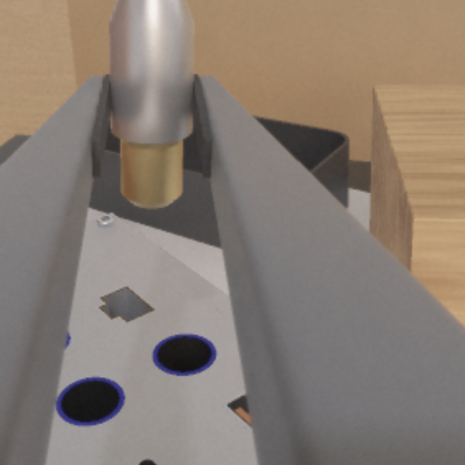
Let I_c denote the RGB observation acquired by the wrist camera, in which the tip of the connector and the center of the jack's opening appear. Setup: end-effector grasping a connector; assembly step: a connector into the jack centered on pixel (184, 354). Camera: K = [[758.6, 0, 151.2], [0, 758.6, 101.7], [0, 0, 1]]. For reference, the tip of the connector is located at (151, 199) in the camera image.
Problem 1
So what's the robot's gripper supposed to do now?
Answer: Swing the connector's upper end 4 degrees left, pivoting on its leading end. Move the connector 4.2 mm right and 9.0 mm farther from the camera. Then push it straight in.
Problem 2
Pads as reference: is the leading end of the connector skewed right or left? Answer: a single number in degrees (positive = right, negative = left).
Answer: 0
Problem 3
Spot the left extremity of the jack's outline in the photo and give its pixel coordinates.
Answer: (156, 356)
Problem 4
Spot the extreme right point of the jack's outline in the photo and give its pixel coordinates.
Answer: (211, 352)
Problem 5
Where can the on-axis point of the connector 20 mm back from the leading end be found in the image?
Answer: (151, 97)
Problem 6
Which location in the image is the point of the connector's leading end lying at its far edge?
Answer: (151, 190)
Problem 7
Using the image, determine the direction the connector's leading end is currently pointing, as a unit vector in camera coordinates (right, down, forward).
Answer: [0.00, 0.95, 0.31]
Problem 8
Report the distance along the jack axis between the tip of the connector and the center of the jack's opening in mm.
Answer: 42.5 mm
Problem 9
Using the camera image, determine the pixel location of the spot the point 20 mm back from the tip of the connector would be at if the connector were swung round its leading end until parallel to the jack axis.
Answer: (143, 99)
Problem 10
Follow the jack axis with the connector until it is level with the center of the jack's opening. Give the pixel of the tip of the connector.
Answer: (166, 383)
